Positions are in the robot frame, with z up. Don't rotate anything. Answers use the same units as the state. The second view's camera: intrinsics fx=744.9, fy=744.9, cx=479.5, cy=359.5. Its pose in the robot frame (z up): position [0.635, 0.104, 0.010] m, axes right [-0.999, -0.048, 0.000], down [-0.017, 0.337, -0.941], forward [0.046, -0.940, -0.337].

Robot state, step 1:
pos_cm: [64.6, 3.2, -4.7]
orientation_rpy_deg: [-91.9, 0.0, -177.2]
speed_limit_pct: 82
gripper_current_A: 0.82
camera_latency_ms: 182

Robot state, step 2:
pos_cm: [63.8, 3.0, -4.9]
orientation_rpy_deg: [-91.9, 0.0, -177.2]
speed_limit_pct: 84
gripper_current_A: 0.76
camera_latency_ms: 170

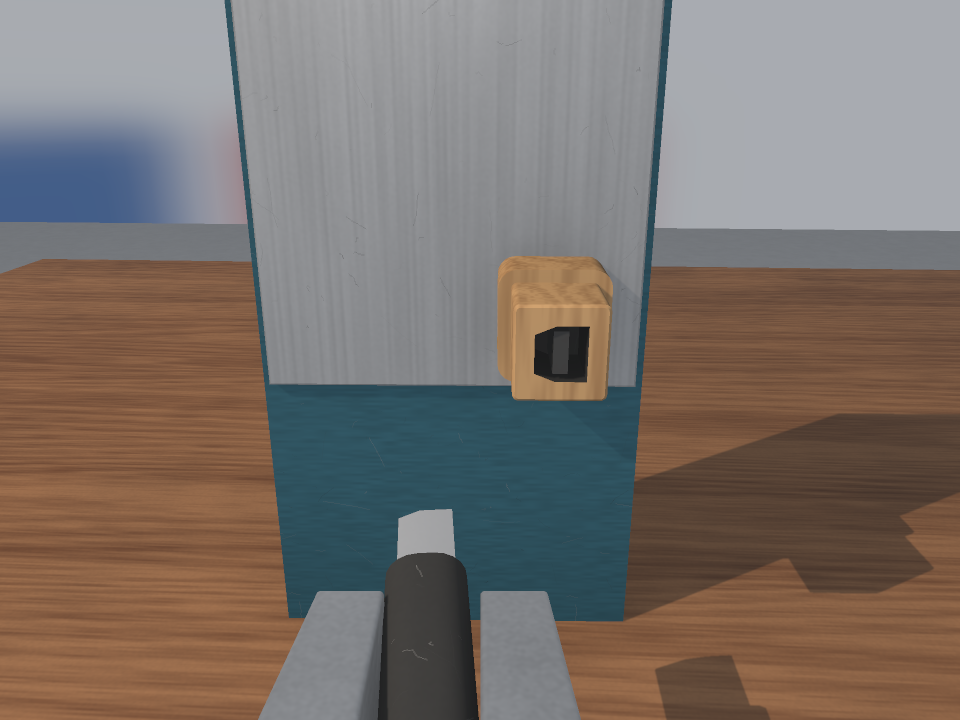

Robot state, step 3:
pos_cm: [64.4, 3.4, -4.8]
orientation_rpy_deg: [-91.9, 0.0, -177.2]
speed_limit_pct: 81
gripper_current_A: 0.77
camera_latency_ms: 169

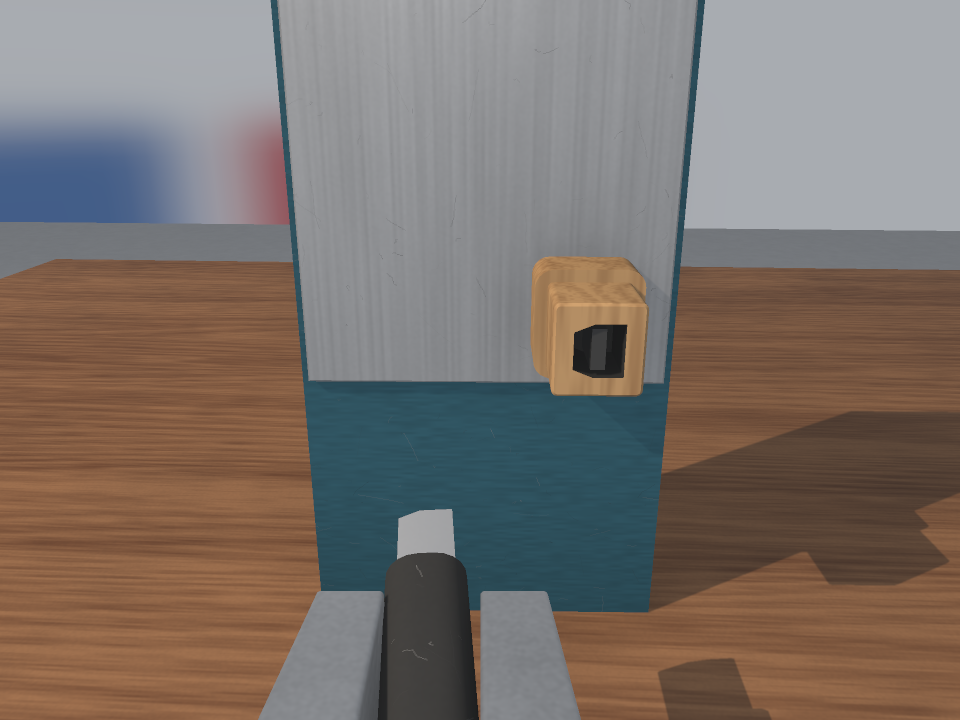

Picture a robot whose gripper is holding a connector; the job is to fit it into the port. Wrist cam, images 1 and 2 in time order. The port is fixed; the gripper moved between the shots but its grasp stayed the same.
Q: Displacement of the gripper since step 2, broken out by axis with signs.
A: [0.6, 0.4, 0.1]
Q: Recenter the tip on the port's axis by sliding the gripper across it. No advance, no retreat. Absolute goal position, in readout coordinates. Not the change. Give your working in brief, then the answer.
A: Now at [64.4, 3.4, -4.8]
Move by [-2.5, -0.1, 2.1]
x: 64.4 - 2.5 = 61.9
y: 3.4 - 0.1 = 3.3
z: -4.8 + 2.1 = -2.7
So: [61.9, 3.3, -2.7]
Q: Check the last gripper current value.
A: 0.77 A
